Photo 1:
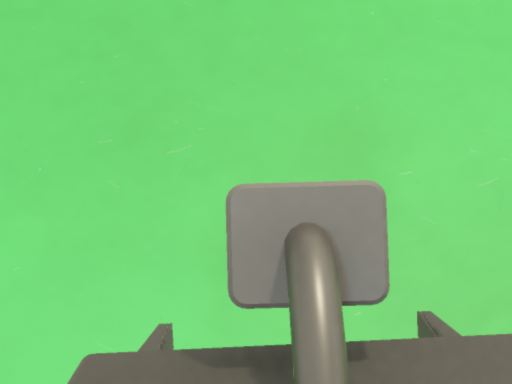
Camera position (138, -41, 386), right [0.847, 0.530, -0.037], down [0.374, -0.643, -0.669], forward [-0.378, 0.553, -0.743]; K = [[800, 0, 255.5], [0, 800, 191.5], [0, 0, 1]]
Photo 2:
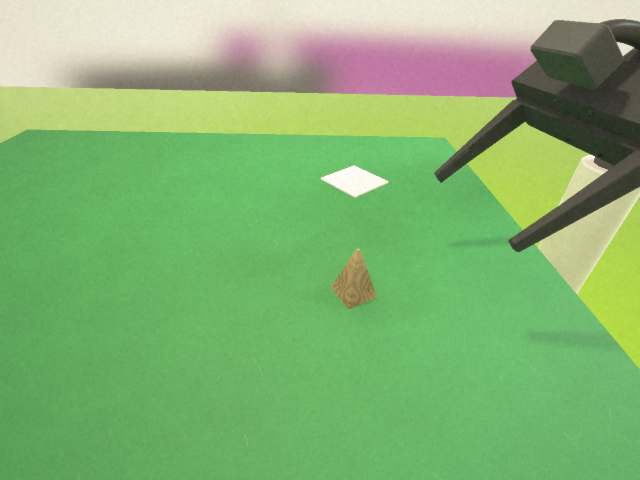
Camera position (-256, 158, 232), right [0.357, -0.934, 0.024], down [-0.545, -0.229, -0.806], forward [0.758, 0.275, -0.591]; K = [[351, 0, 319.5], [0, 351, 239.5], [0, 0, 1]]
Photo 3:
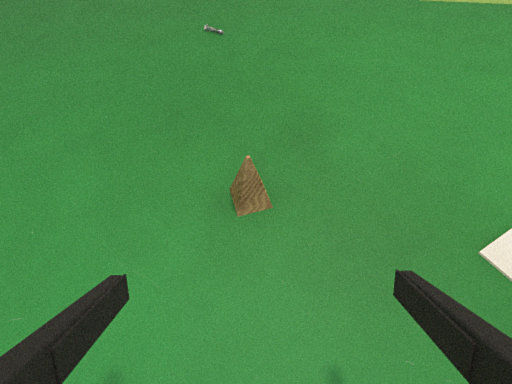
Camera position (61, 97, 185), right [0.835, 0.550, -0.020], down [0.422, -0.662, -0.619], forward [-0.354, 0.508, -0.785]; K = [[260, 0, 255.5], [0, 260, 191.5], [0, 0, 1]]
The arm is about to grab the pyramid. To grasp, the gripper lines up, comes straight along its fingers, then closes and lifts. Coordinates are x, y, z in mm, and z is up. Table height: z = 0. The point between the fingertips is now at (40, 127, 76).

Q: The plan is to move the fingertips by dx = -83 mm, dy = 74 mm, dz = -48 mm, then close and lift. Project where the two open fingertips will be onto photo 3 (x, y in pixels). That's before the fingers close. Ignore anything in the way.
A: (157, 173) and (292, 170)

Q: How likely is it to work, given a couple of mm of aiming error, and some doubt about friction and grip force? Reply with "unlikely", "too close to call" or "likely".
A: likely

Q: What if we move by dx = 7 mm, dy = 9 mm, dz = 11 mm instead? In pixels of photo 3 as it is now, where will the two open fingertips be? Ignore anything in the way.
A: (147, 268) and (430, 263)

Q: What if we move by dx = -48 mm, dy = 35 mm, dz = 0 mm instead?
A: (121, 184) and (321, 180)

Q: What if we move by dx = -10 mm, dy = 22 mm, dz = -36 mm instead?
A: (172, 265) and (362, 262)

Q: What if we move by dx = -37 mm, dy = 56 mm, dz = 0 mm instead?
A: (163, 167) and (355, 164)

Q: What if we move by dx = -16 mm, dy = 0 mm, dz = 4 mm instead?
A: (99, 262) and (360, 258)

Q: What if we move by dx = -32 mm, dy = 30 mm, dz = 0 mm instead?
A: (133, 203) and (347, 199)
